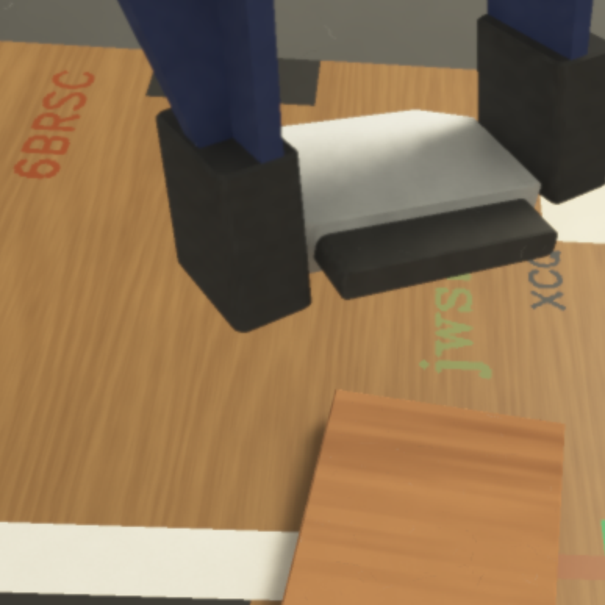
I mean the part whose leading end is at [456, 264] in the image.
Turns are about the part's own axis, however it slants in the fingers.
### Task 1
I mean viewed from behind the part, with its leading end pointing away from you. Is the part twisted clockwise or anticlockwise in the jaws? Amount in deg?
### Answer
9.3 degrees anticlockwise
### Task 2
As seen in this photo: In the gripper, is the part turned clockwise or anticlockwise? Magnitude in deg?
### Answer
9.3 degrees clockwise
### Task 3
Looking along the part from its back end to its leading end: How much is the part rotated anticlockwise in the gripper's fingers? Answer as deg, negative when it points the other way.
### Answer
+9.3
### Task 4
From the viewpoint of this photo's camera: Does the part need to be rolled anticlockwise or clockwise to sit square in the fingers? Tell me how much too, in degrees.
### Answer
9.3 degrees anticlockwise
